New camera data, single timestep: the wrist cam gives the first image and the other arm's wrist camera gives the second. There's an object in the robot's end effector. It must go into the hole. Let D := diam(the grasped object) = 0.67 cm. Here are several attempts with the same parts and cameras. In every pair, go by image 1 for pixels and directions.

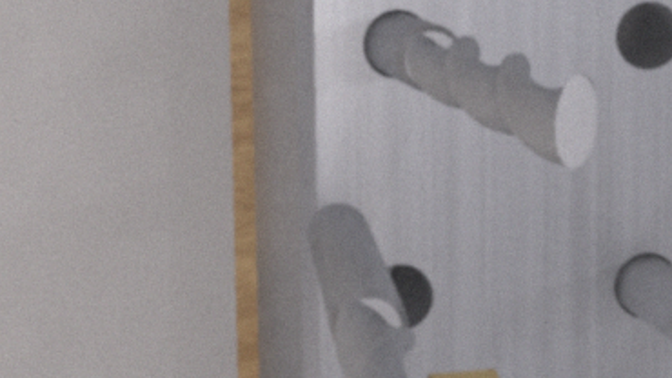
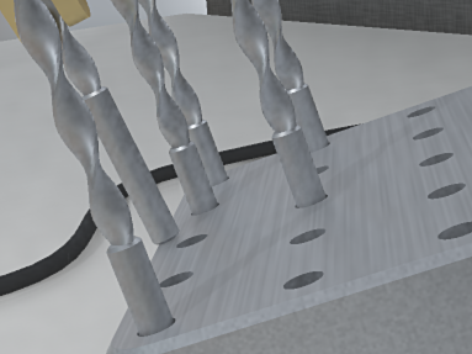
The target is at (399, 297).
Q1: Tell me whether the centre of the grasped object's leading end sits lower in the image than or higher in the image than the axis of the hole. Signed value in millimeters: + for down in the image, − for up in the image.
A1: -7

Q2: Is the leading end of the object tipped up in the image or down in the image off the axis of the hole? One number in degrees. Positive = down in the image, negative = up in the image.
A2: -1.3

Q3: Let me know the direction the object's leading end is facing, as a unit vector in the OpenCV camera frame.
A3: [-0.01, -0.15, 0.99]

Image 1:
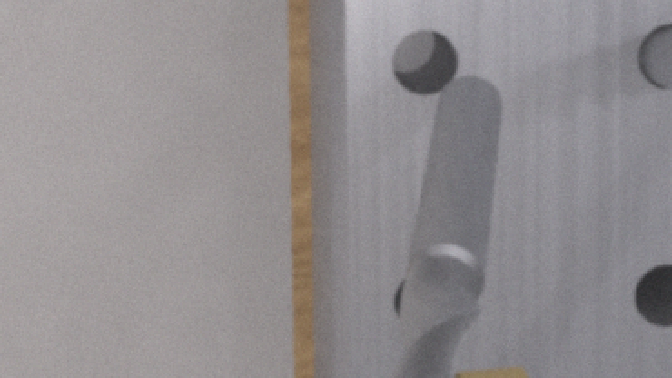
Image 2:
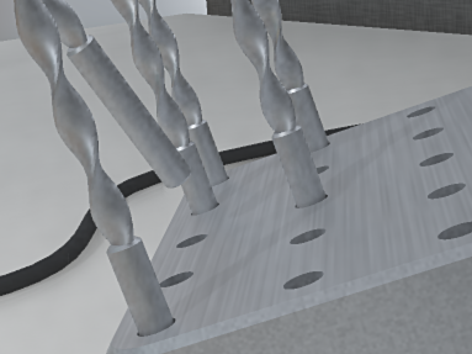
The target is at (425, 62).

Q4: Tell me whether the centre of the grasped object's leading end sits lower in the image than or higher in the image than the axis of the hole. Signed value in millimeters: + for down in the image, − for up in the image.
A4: 2

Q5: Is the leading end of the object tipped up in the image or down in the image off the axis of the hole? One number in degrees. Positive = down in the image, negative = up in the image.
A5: -15.8

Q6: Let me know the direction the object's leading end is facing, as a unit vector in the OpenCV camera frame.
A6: [0.19, -0.41, 0.89]

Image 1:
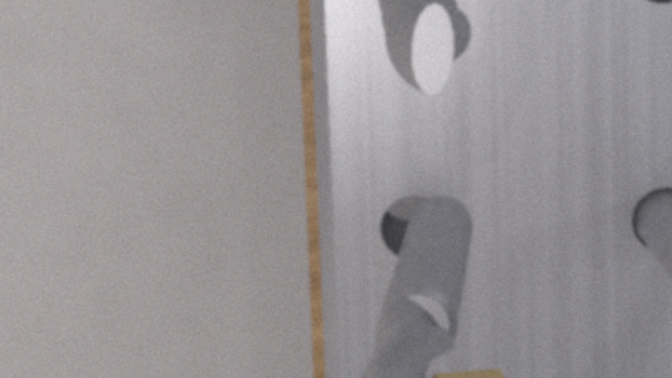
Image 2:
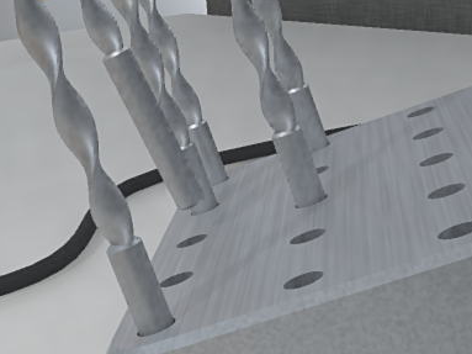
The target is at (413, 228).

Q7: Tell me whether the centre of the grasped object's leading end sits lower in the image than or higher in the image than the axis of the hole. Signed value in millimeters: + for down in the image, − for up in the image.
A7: -2

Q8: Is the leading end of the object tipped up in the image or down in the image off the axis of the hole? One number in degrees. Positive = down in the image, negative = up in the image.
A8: -0.6

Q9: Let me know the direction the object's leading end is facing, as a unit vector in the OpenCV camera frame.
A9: [0.18, -0.17, 0.97]
